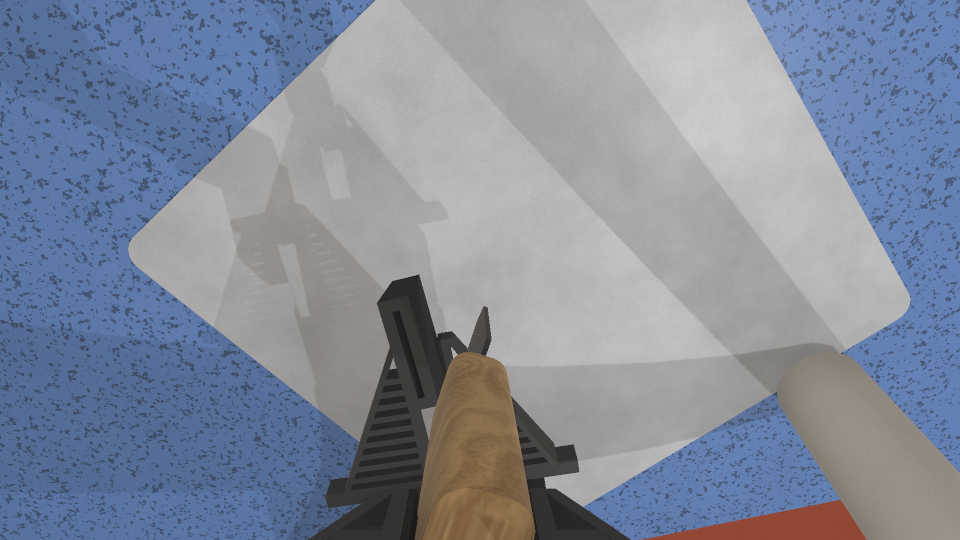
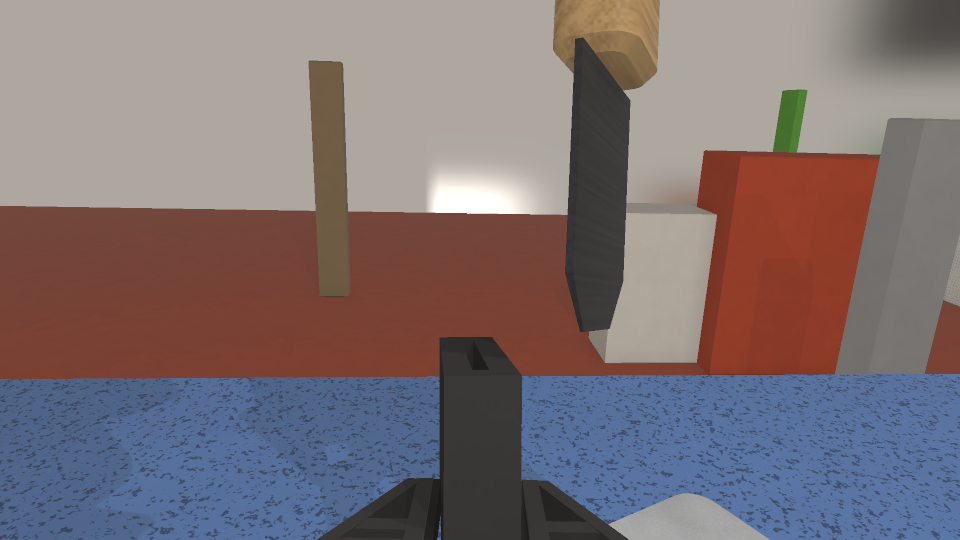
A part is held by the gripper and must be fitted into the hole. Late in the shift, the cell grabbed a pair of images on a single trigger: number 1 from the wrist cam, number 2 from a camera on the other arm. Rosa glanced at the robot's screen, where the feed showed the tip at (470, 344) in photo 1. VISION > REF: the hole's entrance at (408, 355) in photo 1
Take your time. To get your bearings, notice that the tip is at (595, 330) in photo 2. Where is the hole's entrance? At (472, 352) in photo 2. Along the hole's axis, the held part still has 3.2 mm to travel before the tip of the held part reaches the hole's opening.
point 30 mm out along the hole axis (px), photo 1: (391, 399)
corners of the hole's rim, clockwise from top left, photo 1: (392, 311), (399, 310), (425, 397), (418, 398)
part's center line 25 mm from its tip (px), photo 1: (470, 373)
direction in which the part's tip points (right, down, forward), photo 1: [-0.02, -0.16, 0.99]
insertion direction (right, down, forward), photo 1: [0.02, -0.22, 0.97]
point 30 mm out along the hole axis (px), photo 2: (473, 150)
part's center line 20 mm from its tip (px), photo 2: (601, 199)
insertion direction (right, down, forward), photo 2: [0.00, 1.00, 0.02]
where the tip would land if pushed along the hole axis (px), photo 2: (595, 351)
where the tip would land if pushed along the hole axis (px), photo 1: (470, 340)
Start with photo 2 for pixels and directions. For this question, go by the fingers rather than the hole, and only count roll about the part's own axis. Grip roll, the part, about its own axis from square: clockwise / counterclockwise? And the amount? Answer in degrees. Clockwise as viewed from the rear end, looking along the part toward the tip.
18° clockwise
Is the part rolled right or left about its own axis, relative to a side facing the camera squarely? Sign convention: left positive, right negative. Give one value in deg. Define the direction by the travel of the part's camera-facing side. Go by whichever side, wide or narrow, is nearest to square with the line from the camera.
16
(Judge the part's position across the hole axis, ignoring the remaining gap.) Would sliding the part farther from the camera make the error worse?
Yes
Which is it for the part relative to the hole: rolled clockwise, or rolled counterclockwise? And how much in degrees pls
32° clockwise
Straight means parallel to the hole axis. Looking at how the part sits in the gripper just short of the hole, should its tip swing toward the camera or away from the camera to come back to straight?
Its tip should swing 4° away from the camera.
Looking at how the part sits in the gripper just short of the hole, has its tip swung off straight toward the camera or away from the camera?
Its tip has swung 4° toward the camera.
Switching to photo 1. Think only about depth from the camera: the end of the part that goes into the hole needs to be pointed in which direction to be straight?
Toward the camera
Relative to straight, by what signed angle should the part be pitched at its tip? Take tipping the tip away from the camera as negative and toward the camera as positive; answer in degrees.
+4°
